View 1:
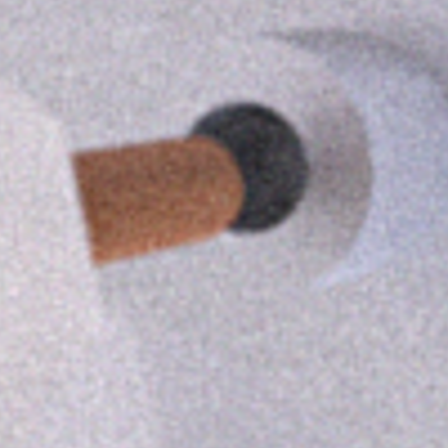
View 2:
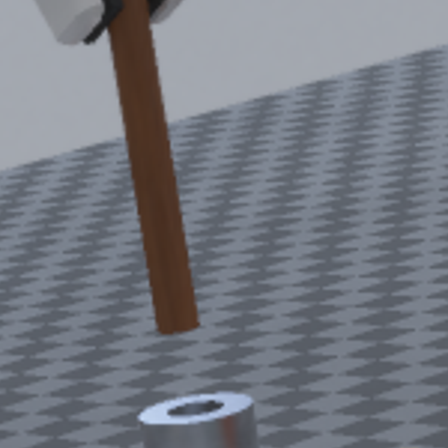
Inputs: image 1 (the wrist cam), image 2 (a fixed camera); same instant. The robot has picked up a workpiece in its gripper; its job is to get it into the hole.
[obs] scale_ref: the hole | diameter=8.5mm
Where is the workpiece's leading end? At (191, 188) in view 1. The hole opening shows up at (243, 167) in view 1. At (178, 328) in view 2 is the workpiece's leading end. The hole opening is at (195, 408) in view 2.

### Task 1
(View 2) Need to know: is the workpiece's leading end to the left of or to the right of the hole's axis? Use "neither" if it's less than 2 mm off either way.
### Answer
neither
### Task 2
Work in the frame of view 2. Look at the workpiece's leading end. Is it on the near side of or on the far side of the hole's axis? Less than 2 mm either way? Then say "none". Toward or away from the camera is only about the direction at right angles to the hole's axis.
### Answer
none
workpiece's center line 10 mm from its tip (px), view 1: (133, 199)
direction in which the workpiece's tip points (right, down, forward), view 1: [0.42, 0.11, 0.90]
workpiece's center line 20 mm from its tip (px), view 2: (156, 194)
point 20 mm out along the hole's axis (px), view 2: (174, 275)
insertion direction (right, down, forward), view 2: [0.16, 0.97, 0.16]
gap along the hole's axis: 12.0 mm
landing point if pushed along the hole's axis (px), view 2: (191, 408)
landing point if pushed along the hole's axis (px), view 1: (255, 176)
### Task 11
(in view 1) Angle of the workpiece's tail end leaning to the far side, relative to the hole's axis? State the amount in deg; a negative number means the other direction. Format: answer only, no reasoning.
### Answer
-0.2
